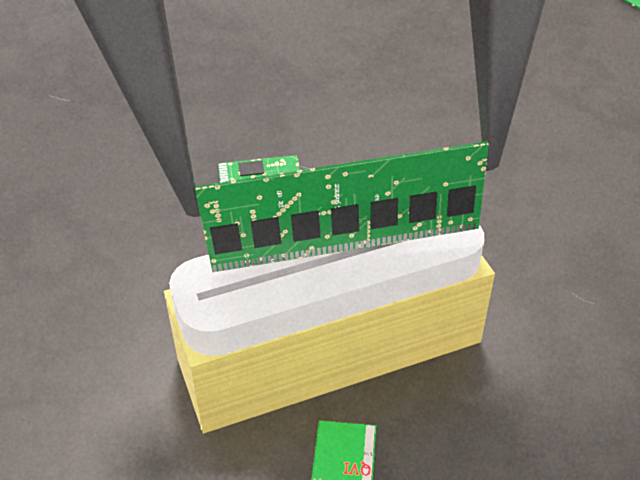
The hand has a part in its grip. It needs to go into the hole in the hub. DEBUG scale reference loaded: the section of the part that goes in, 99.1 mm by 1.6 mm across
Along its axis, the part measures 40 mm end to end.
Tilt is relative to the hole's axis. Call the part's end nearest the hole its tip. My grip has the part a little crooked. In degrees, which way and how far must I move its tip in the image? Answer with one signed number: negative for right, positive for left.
3°
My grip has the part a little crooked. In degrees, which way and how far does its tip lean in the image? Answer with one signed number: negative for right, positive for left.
-3°
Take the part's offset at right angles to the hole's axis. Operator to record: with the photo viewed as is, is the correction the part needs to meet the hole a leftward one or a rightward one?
Leftward
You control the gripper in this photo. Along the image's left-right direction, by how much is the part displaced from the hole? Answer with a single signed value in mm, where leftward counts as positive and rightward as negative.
-6.1 mm
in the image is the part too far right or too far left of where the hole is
too far right
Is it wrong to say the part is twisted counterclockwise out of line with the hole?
Yes
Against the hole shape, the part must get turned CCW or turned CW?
CCW
